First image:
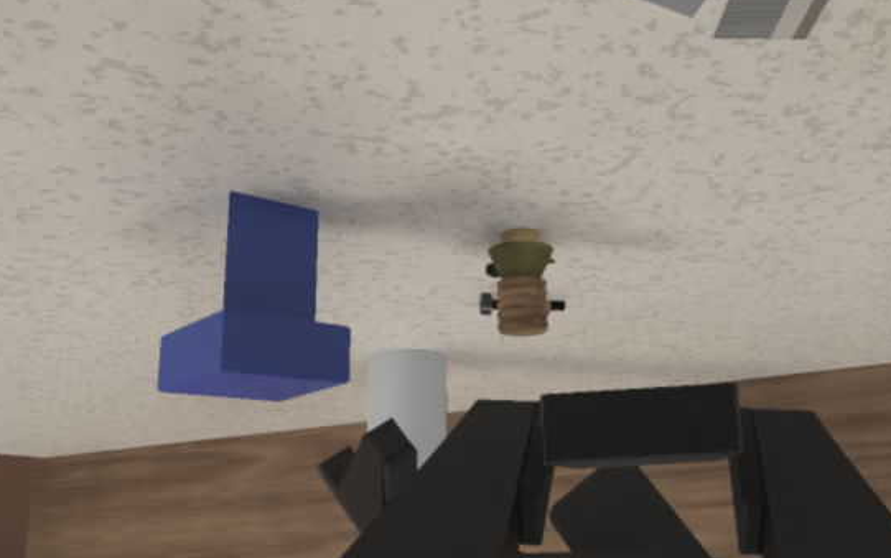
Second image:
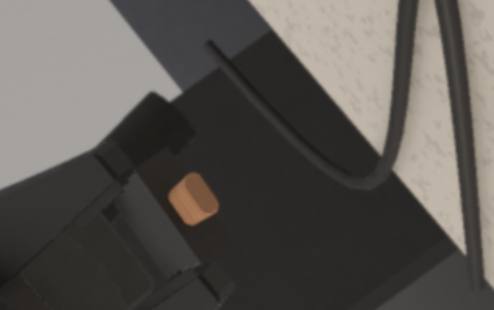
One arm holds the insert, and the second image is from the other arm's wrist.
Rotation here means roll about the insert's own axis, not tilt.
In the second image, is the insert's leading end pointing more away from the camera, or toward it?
toward
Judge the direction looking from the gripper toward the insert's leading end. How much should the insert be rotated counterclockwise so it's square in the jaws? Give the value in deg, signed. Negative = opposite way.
-5.3
